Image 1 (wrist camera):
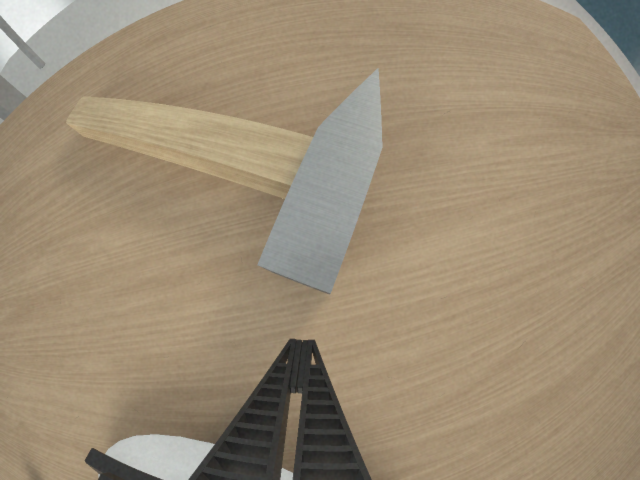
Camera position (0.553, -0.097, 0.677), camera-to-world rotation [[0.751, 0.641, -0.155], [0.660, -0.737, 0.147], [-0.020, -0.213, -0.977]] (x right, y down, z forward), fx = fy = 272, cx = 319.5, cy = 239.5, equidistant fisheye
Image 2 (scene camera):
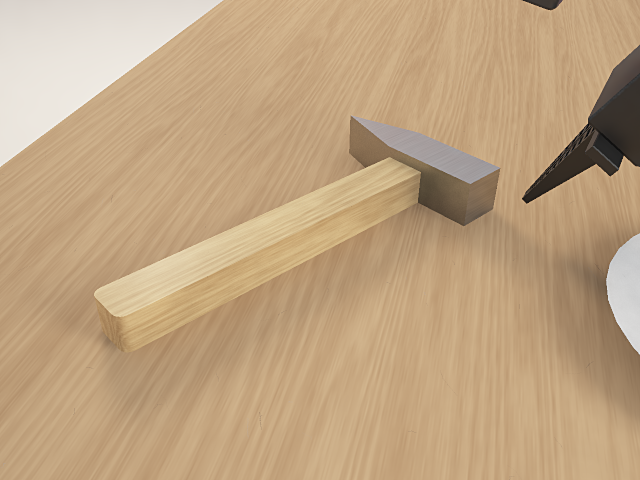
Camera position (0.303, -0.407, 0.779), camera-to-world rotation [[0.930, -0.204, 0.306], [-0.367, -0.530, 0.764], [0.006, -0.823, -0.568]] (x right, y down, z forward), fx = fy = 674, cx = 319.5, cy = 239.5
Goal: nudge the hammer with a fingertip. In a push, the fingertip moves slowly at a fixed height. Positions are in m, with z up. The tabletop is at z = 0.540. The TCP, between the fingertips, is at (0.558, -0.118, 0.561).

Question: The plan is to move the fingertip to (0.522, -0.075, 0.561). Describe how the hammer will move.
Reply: It slides along with almost no turn.
